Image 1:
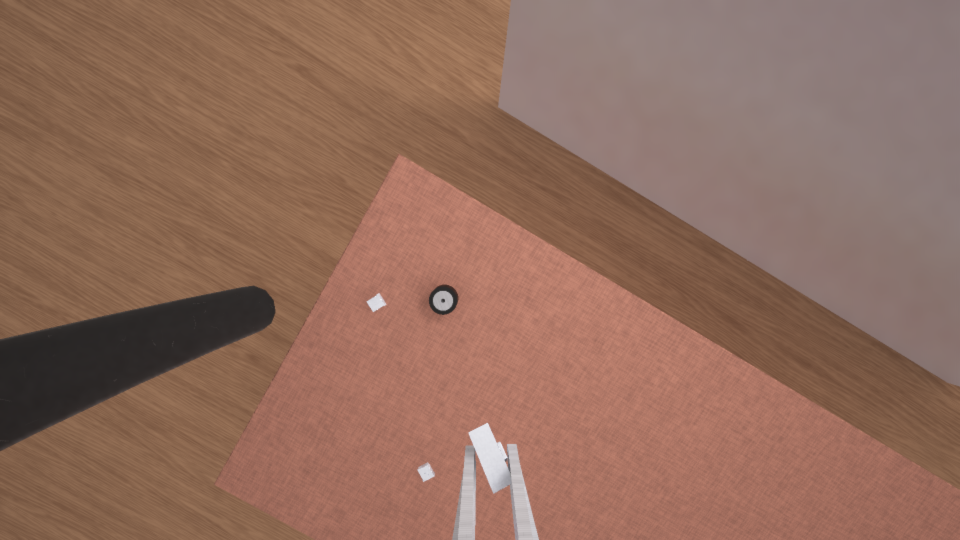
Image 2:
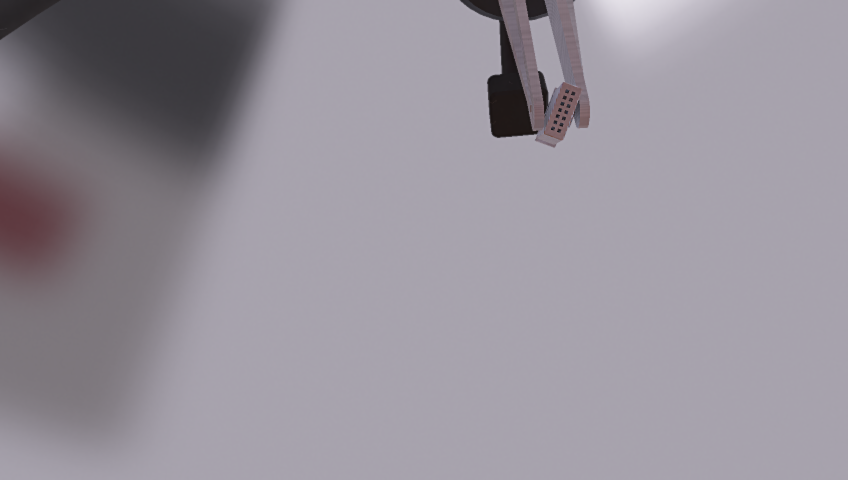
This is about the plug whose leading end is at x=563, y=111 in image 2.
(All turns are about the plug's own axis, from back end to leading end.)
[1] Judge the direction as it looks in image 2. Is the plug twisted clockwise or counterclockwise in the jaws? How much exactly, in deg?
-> clockwise, 23 degrees
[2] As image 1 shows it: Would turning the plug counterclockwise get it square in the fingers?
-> no
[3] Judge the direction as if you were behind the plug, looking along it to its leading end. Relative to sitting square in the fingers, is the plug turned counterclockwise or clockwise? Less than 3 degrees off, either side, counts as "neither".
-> counterclockwise
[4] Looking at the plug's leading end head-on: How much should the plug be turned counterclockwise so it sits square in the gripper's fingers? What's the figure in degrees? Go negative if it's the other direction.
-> +23
